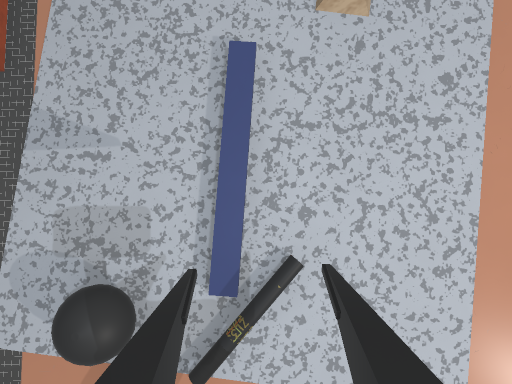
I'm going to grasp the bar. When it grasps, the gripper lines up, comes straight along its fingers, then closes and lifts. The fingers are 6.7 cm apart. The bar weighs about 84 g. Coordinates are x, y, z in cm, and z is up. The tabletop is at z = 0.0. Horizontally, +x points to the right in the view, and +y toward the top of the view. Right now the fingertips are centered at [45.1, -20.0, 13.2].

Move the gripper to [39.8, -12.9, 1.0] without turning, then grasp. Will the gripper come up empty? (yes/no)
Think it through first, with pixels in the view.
Open fingertips: [166, 173] and [238, 171]
Their height above the table: 1.0 cm
Way in: a finger hits the bar at [238, 175].
Answer: yes
